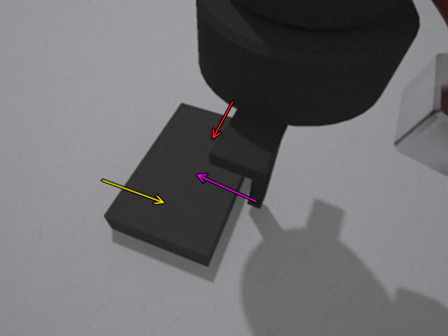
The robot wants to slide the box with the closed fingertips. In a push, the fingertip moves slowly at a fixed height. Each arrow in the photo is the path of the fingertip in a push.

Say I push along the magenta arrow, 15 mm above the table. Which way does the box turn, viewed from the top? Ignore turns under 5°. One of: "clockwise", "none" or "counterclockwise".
none
